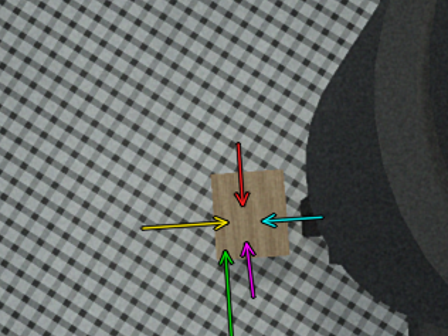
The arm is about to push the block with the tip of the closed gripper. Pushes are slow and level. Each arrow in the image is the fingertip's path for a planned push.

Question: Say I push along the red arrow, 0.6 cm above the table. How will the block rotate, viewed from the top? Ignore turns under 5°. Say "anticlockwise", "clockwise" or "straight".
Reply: straight
